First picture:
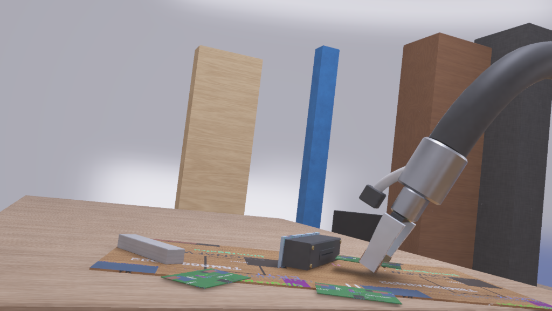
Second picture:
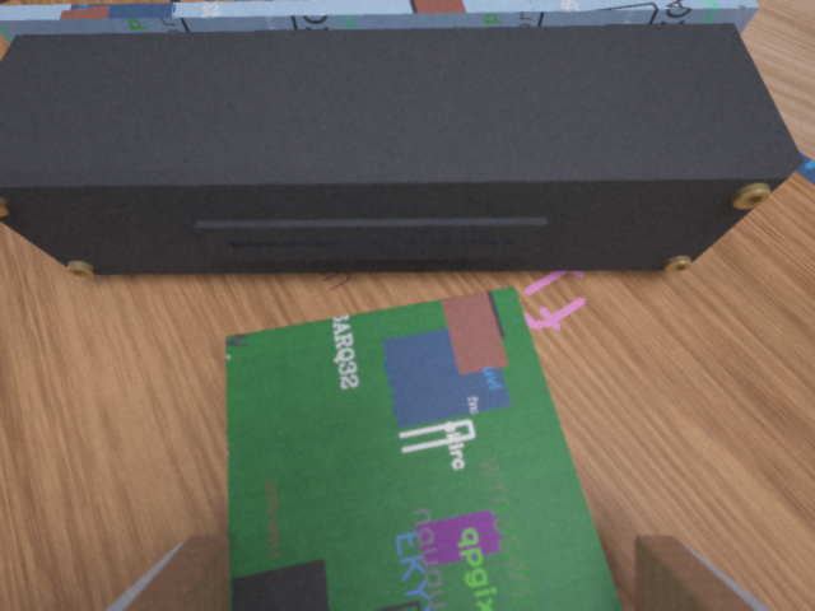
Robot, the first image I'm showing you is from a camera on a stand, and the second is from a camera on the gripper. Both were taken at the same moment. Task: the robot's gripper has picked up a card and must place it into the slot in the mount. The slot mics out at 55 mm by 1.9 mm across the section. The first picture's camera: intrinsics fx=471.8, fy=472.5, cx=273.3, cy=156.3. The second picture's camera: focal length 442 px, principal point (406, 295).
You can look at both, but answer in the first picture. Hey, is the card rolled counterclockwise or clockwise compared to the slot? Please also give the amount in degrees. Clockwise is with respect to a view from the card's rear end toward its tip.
1.0° clockwise

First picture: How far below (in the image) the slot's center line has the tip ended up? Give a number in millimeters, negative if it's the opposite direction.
2

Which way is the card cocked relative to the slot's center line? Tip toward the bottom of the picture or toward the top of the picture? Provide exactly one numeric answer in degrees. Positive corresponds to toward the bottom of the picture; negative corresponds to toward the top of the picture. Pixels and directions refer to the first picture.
1.0

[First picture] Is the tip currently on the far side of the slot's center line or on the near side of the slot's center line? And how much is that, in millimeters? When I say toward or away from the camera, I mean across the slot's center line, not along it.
1 mm to the far side

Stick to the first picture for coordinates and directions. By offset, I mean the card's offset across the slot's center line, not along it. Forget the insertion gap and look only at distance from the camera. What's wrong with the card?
Too far from the camera.

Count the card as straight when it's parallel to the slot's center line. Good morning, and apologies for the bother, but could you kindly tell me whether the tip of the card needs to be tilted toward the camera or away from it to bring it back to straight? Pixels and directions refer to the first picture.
Away

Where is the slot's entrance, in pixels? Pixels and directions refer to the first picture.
(327, 253)

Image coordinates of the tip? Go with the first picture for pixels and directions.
(336, 256)

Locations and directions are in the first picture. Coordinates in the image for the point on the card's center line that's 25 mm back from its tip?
(354, 259)

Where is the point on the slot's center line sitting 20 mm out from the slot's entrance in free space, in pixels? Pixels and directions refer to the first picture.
(341, 256)

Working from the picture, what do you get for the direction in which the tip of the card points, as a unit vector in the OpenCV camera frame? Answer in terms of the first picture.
[-0.97, -0.11, 0.23]

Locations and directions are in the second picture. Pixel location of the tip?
(374, 311)

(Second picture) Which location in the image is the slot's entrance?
(372, 244)

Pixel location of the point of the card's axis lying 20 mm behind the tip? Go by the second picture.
(392, 419)

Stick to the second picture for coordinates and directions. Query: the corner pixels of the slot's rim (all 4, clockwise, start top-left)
(232, 242), (512, 240), (510, 245), (235, 247)

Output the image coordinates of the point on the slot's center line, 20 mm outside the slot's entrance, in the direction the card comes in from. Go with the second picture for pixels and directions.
(368, 341)

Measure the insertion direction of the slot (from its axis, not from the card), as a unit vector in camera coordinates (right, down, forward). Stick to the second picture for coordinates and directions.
[0.00, -0.90, 0.43]

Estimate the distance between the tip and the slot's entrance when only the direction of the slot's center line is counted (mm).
13

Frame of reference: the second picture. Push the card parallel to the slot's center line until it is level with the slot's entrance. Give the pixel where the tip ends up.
(376, 249)

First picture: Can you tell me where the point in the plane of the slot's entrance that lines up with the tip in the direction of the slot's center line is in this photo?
(327, 255)
